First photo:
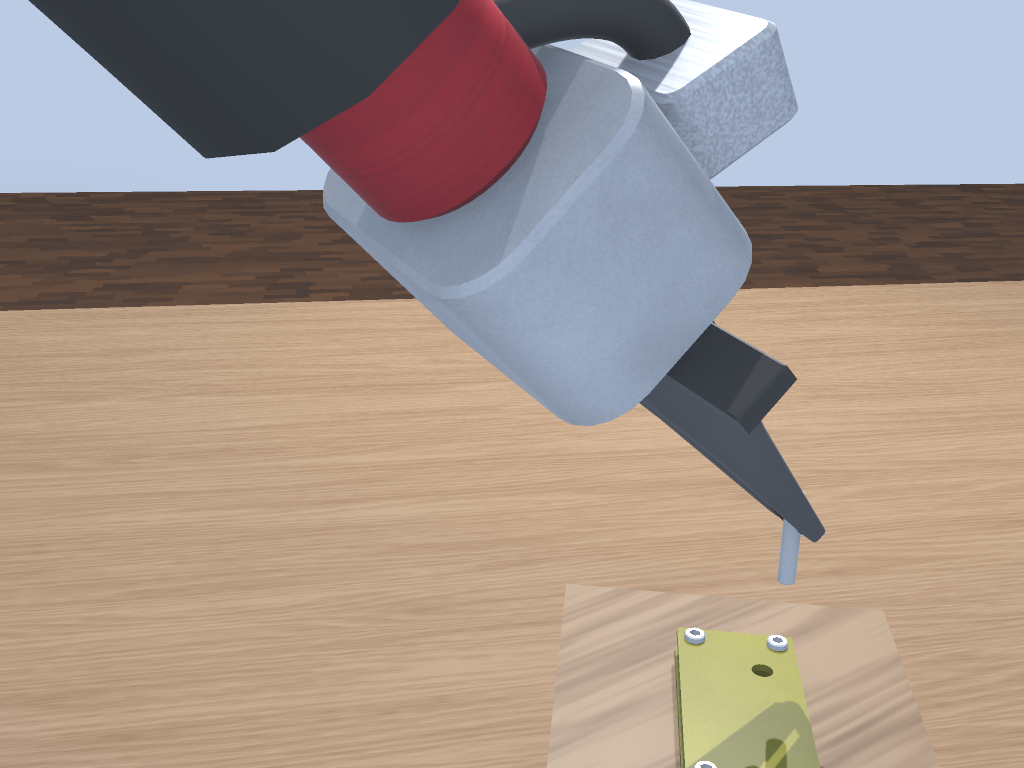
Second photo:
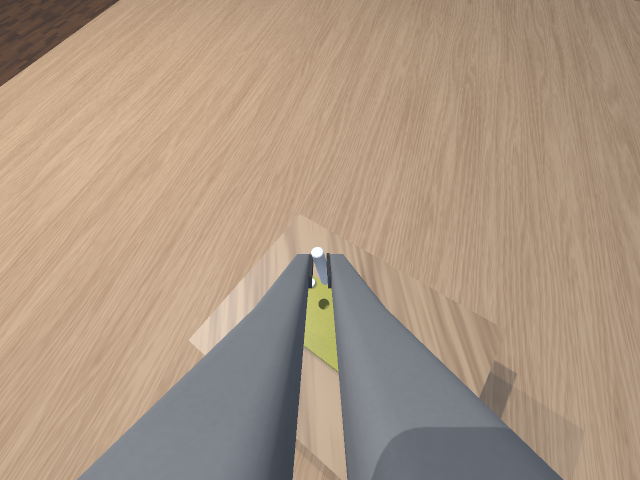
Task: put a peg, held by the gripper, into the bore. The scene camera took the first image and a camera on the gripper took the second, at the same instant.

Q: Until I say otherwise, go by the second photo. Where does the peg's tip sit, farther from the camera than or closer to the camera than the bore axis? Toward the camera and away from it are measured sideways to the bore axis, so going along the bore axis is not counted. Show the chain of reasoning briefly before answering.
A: The second photo: tip at (325, 280), bore at (323, 304)
The first photo: tip at (786, 581), bore at (762, 670)
Let g be the gap along the axis, d the offset away from the second photo's camera, and s the offset to the right in the second photo
s ≈ 3.3 mm
In the second photo it looks 11.5 mm out along the axis: 0.31 g + 0.95 d - 0.03 s = 11.5
In the first photo it looks 27.4 mm out along the axis: 0.83 g + 0.45 d - 0.33 s = 27.4
Solving: g = 33.7 mm, d = 1.2 mm
Final answer: Farther
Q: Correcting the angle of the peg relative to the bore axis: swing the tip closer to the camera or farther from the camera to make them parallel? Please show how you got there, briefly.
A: If it were straight, the peg would be seen about 23° from end-on
It's seen about 25° from end-on
Its rear end leans 25 - 23 = 2° farther from the camera, so its tip points closer to the camera
Final answer: Farther
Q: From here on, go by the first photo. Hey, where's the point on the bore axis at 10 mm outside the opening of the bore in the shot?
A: (766, 643)
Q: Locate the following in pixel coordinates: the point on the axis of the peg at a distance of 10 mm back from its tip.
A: (789, 551)
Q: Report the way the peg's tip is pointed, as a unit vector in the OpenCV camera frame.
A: [-0.03, 0.96, 0.29]
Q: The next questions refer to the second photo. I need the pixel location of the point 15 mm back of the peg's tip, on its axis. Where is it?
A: (321, 266)
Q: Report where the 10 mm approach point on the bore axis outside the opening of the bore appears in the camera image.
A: (322, 298)
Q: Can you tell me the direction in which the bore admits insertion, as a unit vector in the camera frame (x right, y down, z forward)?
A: [0.07, 0.50, 0.86]
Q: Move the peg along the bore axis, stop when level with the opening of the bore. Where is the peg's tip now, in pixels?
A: (328, 301)
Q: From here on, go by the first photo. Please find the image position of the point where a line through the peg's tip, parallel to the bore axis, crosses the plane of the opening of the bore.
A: (772, 674)
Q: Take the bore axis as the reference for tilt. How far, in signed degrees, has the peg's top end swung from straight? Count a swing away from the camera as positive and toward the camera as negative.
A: +4°
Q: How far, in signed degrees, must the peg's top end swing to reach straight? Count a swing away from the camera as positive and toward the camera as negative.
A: -4°
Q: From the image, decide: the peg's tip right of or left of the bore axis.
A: Right
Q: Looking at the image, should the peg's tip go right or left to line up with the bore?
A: Left
